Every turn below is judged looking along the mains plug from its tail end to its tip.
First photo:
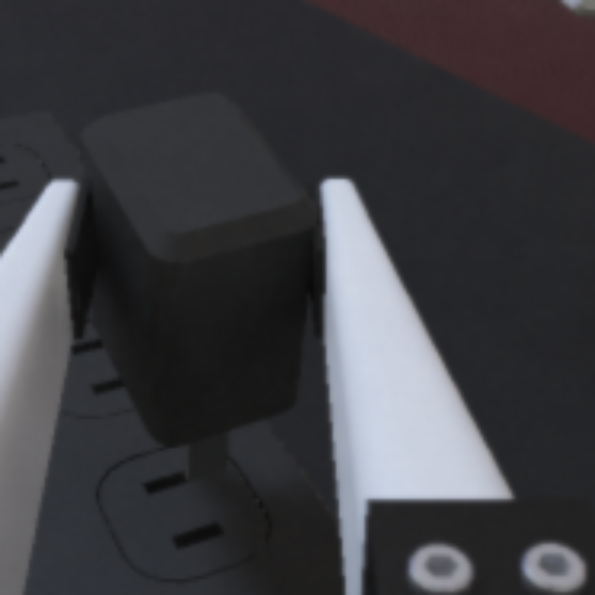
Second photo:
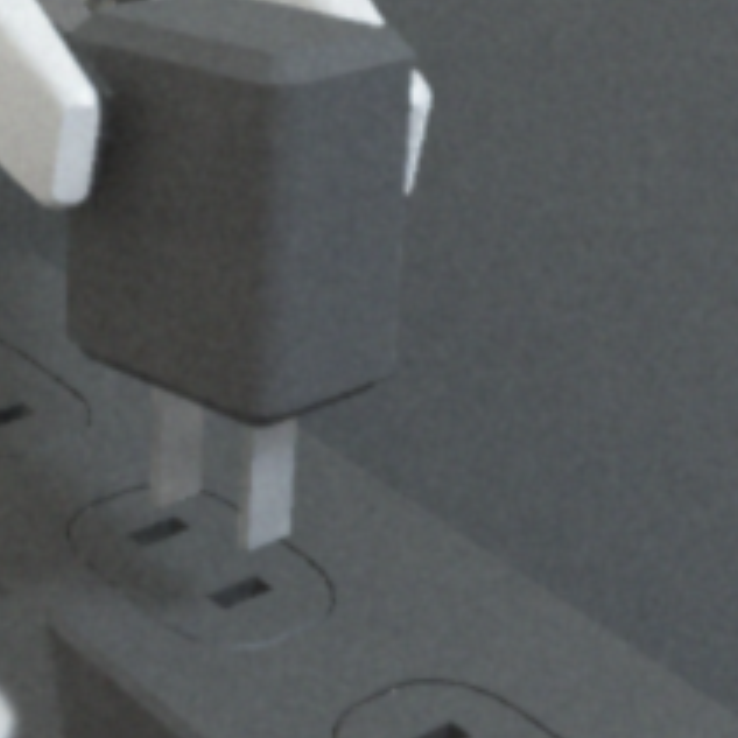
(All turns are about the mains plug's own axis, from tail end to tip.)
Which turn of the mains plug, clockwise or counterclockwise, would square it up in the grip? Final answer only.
clockwise
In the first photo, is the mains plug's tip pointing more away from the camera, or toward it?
away
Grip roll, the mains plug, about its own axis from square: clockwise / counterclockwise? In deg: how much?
counterclockwise, 25°
